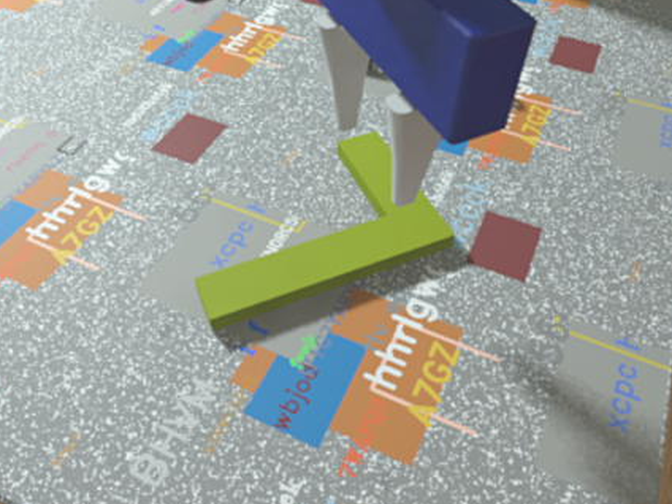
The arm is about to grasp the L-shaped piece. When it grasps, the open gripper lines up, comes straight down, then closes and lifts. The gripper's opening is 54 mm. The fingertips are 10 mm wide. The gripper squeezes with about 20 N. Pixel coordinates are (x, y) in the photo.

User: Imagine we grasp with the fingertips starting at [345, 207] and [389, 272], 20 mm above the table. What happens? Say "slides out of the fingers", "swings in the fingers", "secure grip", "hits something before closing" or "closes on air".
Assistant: closes on air
